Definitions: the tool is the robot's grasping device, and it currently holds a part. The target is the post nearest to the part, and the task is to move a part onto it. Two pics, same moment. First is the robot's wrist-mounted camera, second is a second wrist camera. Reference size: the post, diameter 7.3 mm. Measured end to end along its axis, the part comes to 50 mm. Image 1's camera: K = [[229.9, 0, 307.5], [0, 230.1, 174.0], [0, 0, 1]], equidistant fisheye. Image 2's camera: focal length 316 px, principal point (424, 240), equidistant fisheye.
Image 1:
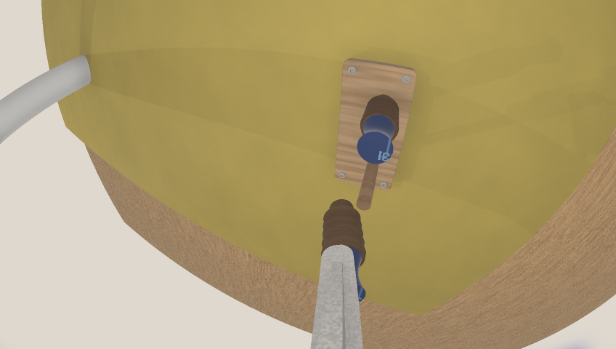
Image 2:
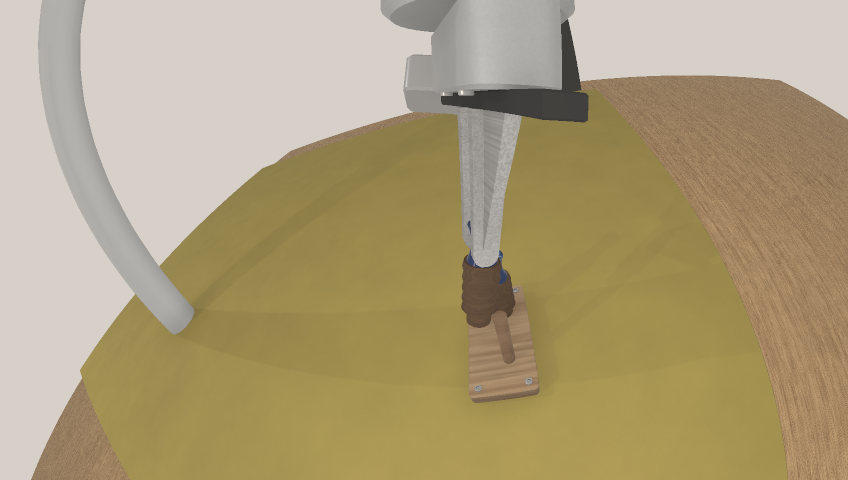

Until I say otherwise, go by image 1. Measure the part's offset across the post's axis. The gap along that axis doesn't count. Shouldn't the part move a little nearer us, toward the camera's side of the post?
Yes
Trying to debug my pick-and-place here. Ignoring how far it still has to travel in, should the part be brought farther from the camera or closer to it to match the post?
Closer
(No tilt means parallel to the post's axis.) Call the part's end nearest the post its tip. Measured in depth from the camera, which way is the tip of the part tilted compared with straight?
Away from the camera
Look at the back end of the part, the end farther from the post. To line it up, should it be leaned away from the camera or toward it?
Away
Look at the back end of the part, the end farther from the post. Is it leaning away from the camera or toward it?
Toward it
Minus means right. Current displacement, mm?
9.8 mm
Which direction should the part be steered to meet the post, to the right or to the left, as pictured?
It should be steered to the right.
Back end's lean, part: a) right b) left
a
